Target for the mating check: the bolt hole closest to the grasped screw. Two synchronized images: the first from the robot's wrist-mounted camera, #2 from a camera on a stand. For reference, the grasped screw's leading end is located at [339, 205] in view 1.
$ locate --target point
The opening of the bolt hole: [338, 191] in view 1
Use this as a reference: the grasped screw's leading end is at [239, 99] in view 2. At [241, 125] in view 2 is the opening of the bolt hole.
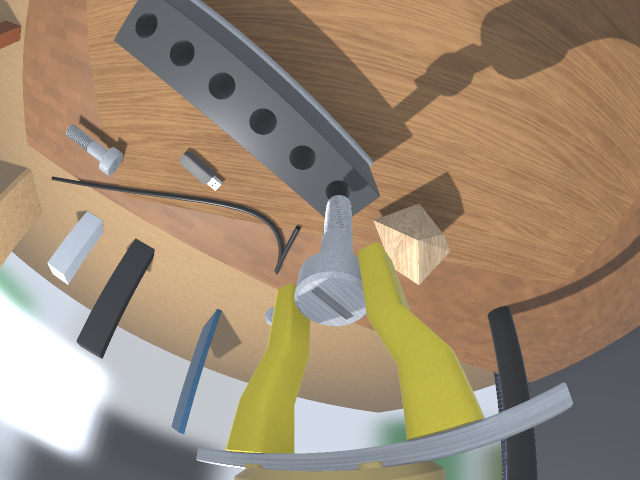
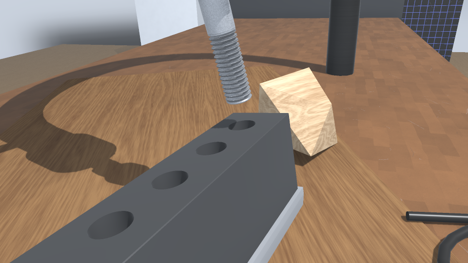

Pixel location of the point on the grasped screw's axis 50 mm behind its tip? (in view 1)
[336, 253]
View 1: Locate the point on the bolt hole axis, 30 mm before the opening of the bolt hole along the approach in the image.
[340, 216]
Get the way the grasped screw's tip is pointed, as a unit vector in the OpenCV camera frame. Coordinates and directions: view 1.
[0.09, -0.54, 0.84]
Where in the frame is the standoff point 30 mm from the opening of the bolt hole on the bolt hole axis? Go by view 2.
[233, 76]
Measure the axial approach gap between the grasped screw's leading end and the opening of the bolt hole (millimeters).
16.2 mm
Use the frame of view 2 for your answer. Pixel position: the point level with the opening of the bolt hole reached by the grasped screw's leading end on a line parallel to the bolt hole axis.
[243, 124]
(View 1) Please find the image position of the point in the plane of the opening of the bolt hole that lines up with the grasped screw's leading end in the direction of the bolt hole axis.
[337, 193]
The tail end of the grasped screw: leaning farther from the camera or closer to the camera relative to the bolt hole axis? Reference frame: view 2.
closer
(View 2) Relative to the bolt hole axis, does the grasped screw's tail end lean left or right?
left
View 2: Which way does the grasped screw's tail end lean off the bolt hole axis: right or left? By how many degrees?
left, 5 degrees
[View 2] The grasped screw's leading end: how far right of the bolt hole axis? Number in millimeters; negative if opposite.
1.2
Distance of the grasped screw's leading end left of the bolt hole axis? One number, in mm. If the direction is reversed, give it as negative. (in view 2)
-1.2
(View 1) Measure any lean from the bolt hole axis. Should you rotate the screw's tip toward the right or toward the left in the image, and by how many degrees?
Toward the left, 4°
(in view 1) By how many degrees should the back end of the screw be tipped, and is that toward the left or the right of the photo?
4°, toward the right.
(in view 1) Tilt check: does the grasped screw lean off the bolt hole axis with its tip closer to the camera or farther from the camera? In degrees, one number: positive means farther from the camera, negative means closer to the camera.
7
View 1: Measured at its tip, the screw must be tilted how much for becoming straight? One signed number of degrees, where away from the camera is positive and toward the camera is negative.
-7°
